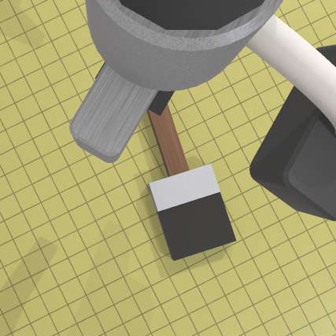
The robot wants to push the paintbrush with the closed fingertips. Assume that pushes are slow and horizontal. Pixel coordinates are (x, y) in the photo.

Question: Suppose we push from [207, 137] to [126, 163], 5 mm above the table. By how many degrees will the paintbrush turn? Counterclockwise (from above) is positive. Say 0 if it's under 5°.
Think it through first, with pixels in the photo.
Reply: In the photo, it goes mostly left.
The center of mass is at [178, 174].
The push's line passes above the center of mass.
Pushing left, above the center of mass, turns it counterclockwise.
Answer: 41
